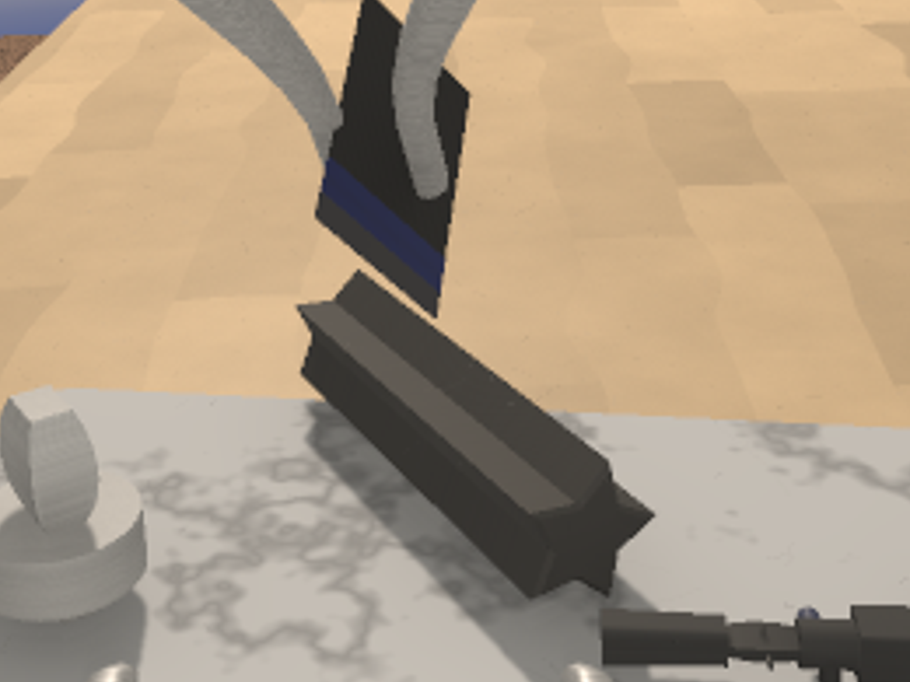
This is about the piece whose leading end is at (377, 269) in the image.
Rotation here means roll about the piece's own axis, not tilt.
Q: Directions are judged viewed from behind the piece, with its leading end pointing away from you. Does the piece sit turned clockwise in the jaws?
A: yes
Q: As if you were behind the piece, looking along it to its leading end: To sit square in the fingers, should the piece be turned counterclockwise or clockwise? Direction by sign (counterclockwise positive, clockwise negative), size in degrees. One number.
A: 27
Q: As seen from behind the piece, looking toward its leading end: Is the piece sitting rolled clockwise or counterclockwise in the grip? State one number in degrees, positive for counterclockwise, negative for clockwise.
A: -27
